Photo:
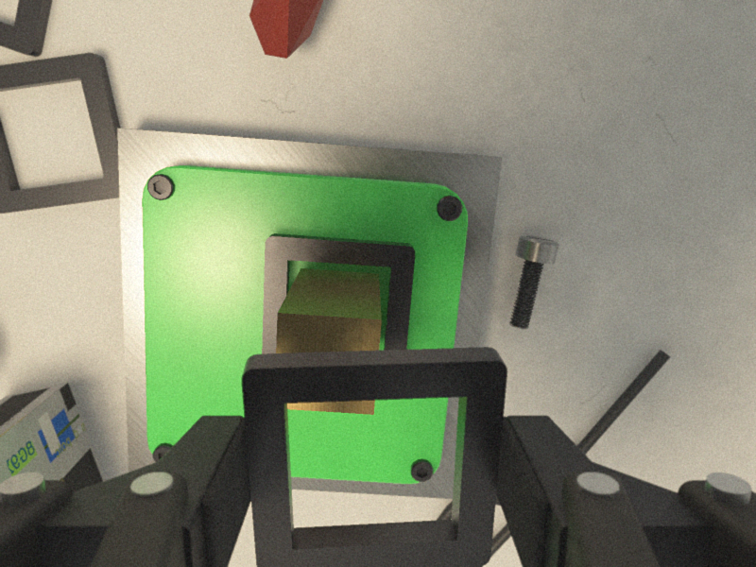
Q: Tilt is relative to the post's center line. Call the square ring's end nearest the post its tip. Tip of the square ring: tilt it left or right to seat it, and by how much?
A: Right by 4.5°
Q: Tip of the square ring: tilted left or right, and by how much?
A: Left by 4.5°
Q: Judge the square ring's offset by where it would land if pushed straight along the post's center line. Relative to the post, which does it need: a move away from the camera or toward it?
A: toward
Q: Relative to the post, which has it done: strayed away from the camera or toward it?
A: away
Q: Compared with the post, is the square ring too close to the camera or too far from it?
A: Too far
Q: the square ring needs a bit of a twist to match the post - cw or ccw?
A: cw
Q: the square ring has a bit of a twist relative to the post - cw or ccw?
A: ccw
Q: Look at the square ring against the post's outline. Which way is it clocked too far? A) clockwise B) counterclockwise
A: B
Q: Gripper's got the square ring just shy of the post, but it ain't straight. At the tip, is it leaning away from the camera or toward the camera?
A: Toward
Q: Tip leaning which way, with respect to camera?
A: Toward the camera.
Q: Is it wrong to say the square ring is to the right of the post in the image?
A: No
